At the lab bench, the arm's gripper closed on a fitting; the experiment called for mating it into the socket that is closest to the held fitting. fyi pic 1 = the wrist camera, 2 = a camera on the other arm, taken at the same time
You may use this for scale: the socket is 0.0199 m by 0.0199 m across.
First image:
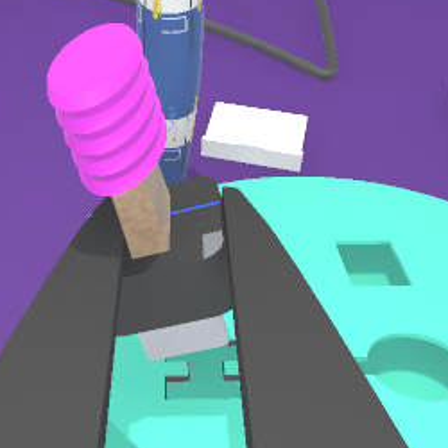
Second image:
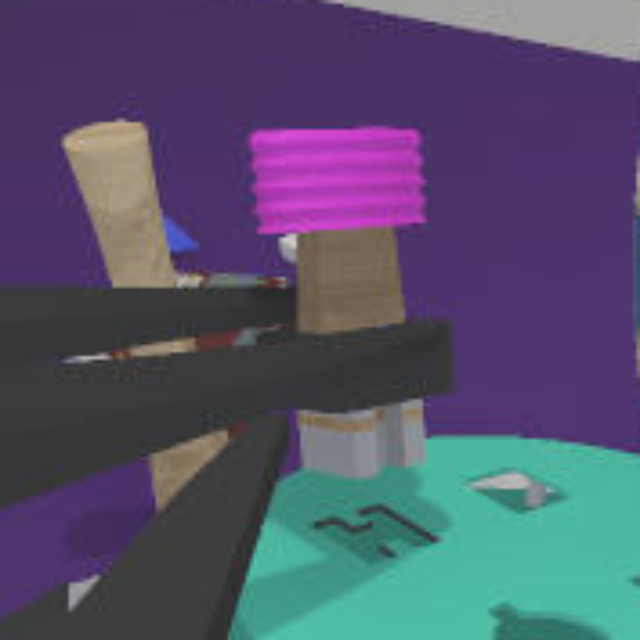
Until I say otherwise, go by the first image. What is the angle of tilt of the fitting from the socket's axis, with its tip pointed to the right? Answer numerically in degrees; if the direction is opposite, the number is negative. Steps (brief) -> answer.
Tip at (188, 327)
50 mm back along its center line: (122, 142)
If it were straight, that would be at (191, 133)
The difference has a component of 68.0 px to the left
At about 5.04 px/mm, that's 68.0 / 5.04 = 13.5 mm
Its back end leans asin(13.5 / 50) = 16° that way, so its tip points to the right
=> +16
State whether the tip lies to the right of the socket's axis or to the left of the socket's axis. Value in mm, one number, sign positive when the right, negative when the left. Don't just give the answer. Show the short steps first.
Tip at (188, 327), socket at (206, 368)
Gap along the axis ≈ 14.2 mm
Pushed straight in, it lands at (187, 371)
Its miss has a component of 18.2 px to the left
Scale that way ≈ 4.05 px/mm
Offset = 18.2 / 4.05 = 4.5 mm
=> -4.5
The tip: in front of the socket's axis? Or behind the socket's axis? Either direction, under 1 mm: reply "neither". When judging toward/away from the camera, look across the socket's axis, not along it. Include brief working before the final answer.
The first image: tip at (188, 327), socket at (206, 368)
The second image: tip at (364, 465), socket at (375, 532)
Let g be the gap along the axis, d the offset away from the first image's camera, and s the offset to the right in the first image
s ≈ -4.5 mm
In the first image it looks 9.3 mm out along the axis: 0.73 g + 0.69 d + 0.01 s = 9.3
In the second image it looks -4.0 mm across the axis (right is positive): 0.77 d + 0.64 s = -4.0
Solving: g = 14.2 mm, d = -1.5 mm
=> In front
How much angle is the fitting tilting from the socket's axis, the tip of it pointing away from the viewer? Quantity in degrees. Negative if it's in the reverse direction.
+1
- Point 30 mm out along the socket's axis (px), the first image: (209, 270)
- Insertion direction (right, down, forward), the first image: [0.01, 0.84, 0.54]
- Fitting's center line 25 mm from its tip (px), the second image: (355, 348)
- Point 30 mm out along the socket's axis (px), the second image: (390, 403)
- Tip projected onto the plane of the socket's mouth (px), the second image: (358, 525)
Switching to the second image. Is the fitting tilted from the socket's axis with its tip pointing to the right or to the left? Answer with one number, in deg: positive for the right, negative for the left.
+11
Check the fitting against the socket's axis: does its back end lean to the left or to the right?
Left
